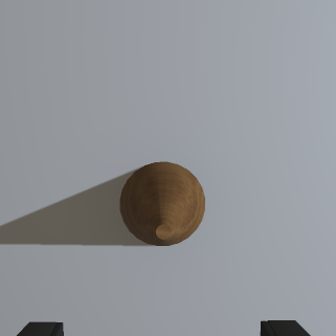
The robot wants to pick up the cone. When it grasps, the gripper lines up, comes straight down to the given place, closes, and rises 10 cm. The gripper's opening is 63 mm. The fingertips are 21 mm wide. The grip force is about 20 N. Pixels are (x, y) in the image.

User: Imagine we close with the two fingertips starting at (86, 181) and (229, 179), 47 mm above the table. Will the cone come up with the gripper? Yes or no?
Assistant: No
